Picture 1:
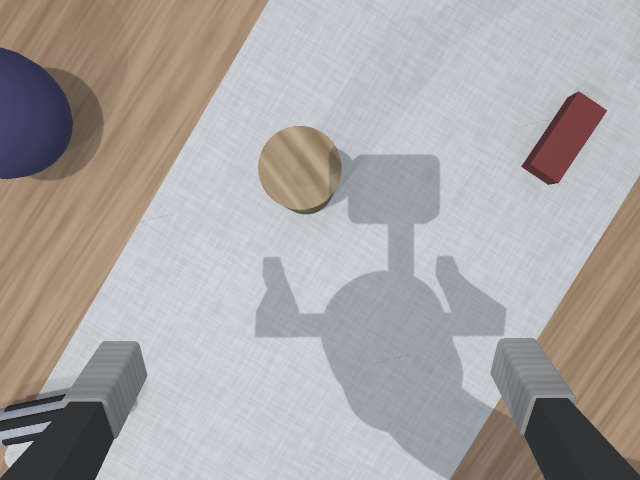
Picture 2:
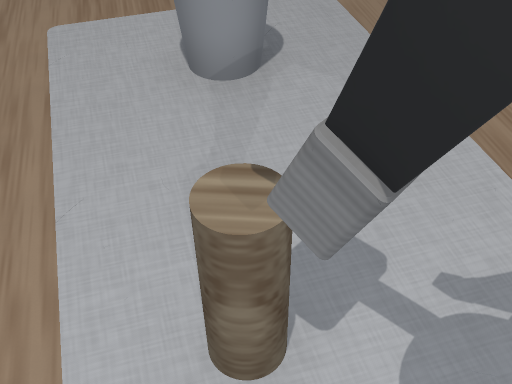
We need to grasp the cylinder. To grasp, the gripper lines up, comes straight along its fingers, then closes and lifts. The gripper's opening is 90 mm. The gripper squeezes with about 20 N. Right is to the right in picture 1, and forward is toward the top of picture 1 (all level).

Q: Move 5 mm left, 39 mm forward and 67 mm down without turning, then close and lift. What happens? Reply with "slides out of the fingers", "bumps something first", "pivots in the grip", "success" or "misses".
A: slides out of the fingers

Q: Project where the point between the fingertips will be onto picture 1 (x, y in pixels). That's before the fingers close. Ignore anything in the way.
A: [306, 212]
